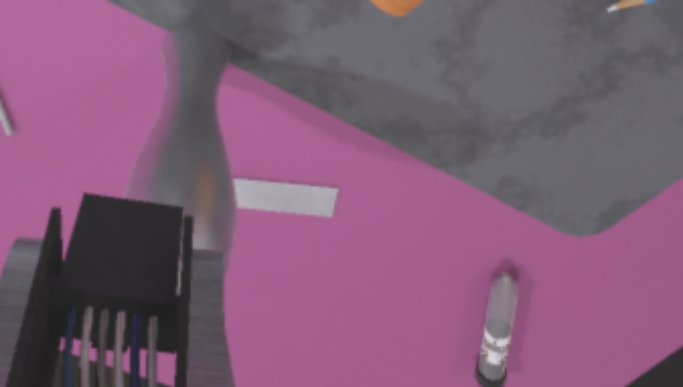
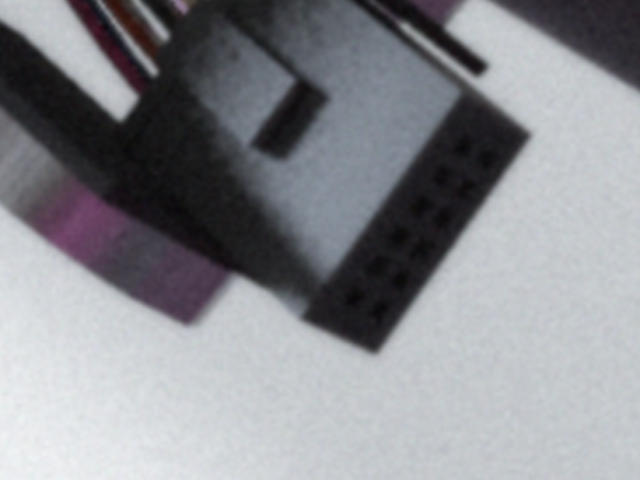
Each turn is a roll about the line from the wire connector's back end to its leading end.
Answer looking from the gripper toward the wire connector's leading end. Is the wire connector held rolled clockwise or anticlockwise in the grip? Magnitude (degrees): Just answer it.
Clockwise, 5 degrees
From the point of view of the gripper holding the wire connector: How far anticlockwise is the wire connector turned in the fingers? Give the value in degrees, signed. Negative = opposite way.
-5
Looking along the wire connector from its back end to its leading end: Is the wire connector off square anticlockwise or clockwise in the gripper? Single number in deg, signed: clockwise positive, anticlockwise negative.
5
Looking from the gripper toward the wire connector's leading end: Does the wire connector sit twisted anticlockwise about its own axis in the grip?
No
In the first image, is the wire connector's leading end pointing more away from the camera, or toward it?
Away
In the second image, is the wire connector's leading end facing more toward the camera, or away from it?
Toward
